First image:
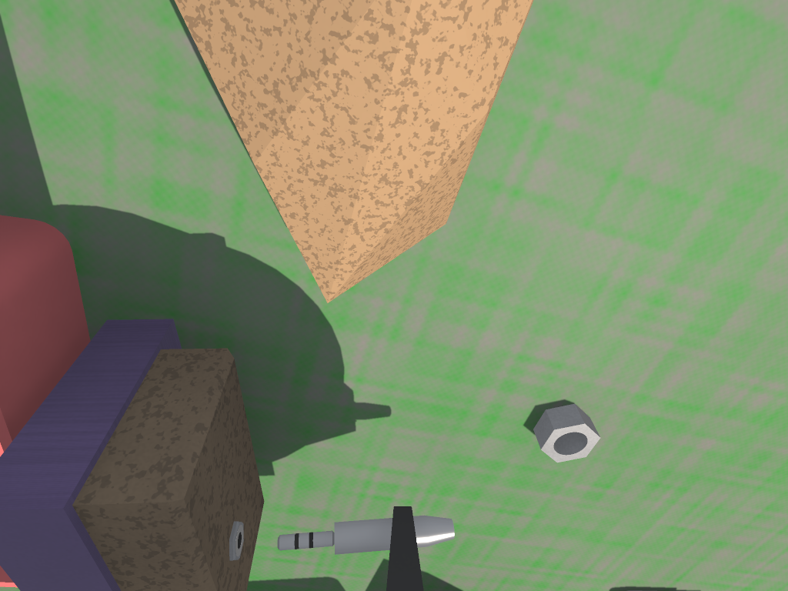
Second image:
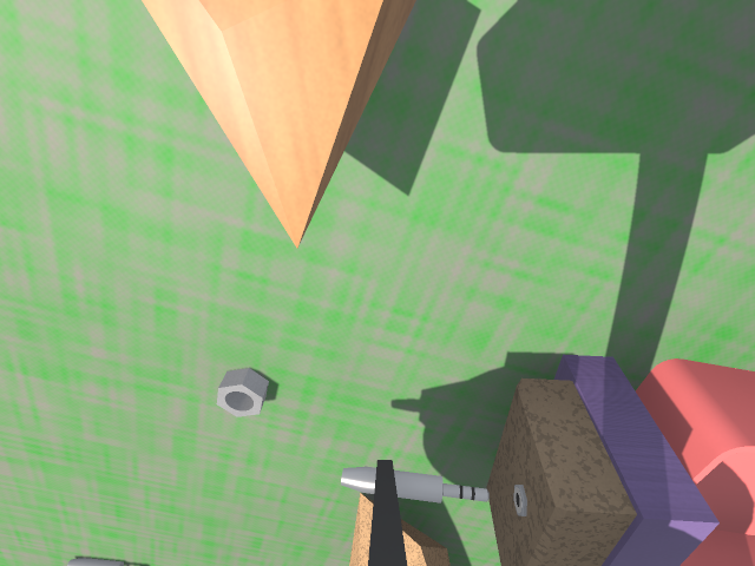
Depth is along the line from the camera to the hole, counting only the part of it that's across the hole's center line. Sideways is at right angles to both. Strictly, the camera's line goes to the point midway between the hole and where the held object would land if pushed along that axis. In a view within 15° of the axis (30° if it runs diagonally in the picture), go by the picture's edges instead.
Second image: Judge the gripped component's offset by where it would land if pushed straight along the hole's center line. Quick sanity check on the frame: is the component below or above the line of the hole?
Above
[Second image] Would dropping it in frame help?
Yes
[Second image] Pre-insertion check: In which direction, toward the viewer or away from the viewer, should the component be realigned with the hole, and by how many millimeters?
Away from the viewer, 1.3 mm
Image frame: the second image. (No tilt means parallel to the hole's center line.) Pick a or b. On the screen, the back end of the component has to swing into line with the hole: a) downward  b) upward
a
